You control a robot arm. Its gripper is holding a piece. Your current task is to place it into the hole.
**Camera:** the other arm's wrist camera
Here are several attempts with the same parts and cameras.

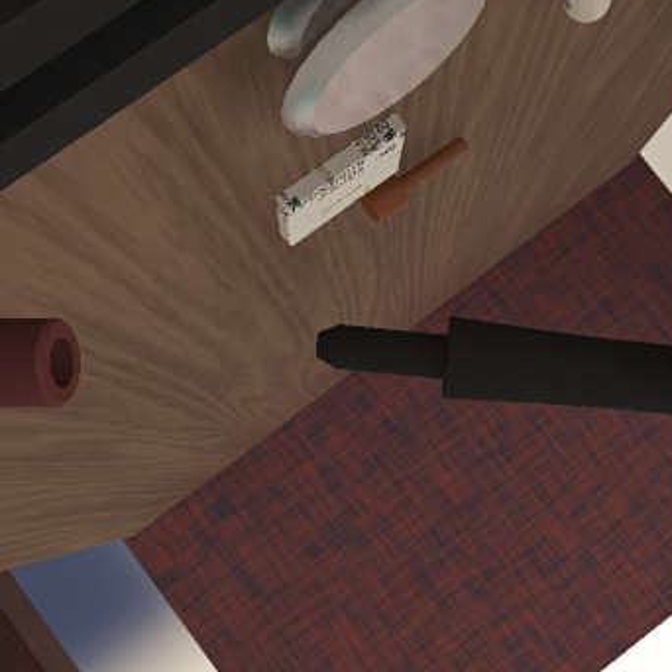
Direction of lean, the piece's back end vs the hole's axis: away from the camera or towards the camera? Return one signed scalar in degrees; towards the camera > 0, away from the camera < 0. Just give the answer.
-8
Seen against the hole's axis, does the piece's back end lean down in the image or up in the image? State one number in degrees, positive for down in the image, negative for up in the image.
+6
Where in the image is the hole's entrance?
(62, 362)

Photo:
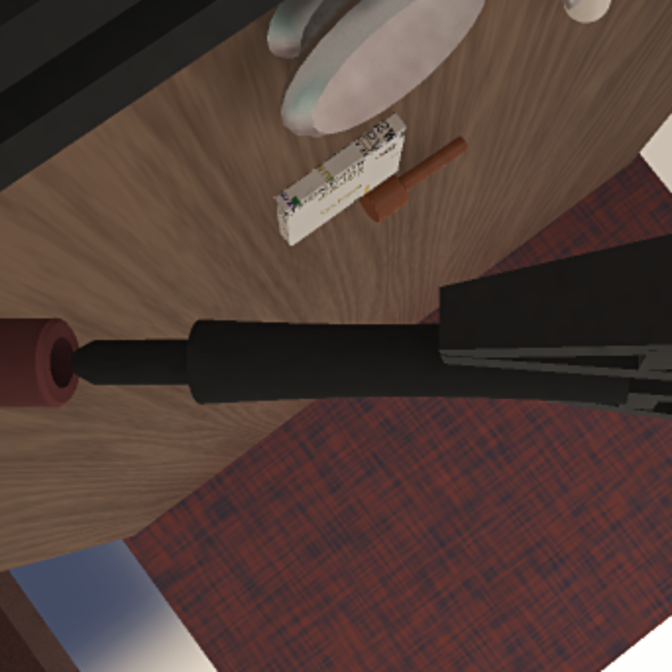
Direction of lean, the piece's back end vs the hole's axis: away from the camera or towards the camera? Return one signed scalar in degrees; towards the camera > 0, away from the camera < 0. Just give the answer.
0
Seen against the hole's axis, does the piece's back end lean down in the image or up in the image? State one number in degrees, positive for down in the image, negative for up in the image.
0
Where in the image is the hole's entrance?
(62, 362)

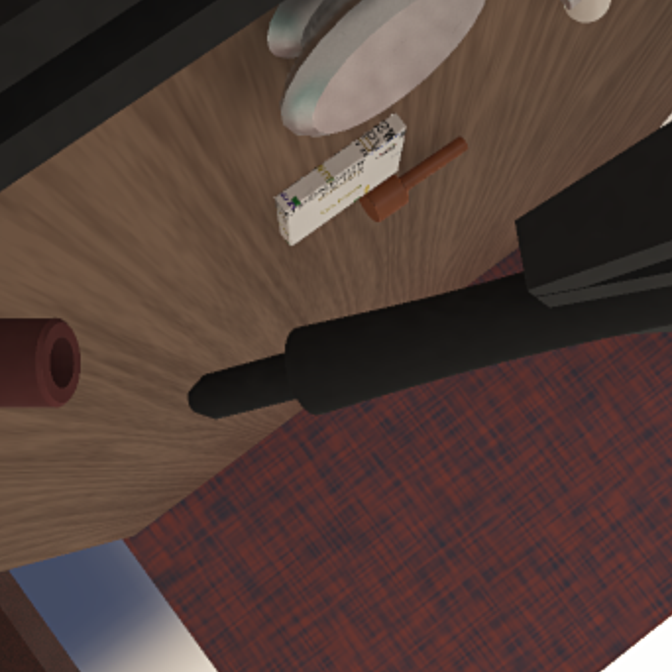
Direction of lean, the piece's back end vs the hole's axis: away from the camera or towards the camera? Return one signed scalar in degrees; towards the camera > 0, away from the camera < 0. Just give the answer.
+16
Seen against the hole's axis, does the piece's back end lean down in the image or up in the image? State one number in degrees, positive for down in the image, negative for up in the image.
-13
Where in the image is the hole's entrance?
(62, 362)
